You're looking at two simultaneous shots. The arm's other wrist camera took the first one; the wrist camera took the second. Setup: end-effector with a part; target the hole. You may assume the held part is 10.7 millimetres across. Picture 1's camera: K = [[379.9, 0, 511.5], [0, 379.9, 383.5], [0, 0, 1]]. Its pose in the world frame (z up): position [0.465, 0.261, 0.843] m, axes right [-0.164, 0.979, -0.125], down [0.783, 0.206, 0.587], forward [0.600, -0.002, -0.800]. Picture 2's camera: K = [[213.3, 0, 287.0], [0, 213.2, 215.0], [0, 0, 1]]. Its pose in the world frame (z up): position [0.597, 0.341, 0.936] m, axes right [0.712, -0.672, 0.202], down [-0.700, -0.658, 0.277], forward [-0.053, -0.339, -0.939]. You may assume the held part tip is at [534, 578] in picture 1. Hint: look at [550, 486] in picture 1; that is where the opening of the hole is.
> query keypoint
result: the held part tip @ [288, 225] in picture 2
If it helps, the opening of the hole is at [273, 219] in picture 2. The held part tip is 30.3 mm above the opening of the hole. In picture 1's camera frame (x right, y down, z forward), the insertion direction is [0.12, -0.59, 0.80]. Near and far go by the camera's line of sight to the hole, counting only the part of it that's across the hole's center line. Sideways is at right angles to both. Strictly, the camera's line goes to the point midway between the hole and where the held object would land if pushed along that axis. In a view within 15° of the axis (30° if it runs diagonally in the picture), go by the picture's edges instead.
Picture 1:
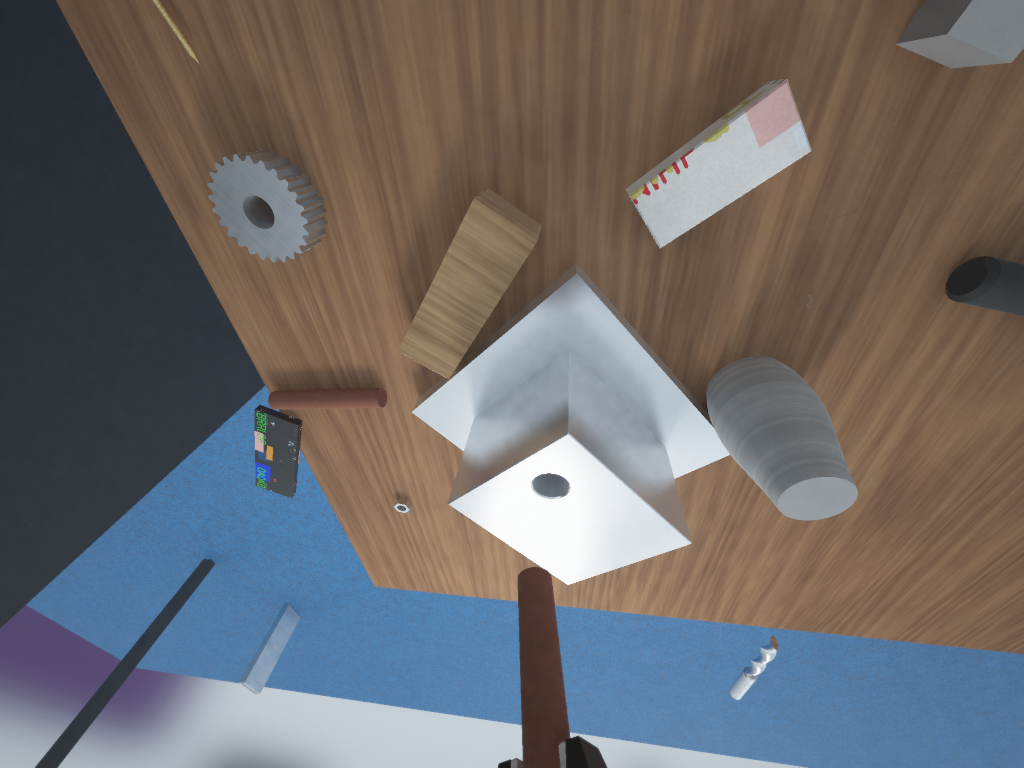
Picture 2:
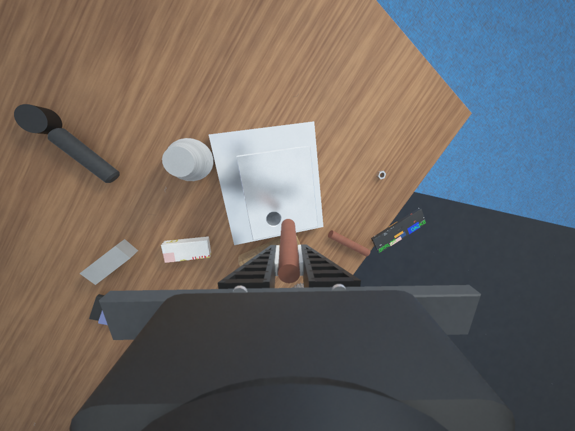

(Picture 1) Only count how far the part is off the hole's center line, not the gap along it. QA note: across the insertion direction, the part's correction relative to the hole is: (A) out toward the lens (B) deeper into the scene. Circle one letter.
A
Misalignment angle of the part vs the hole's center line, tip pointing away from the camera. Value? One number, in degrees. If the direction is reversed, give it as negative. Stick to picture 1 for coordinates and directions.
9
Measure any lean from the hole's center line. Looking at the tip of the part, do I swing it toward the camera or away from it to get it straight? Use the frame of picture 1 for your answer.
Toward
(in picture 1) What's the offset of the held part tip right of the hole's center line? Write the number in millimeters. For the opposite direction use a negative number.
-3.3
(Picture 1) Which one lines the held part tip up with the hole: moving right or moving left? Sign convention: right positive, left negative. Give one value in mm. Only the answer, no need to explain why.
3.3
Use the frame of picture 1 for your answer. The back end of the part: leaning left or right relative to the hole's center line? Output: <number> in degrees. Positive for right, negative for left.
8
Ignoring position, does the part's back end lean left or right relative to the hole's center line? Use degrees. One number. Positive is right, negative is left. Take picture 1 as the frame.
8
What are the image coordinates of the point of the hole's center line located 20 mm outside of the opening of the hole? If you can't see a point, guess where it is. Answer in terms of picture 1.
[547, 536]
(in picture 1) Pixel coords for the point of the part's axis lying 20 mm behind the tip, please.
[539, 647]
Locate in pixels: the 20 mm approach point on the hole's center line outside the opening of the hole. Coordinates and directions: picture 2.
[277, 226]
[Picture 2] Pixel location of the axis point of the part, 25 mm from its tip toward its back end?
[288, 238]
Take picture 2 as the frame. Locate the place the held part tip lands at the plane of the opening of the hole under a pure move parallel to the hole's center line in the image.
[281, 214]
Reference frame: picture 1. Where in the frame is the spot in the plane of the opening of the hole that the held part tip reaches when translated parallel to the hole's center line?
[540, 498]
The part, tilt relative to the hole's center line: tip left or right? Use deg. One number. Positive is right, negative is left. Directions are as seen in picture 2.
11
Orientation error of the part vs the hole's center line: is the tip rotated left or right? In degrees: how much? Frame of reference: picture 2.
11 degrees right
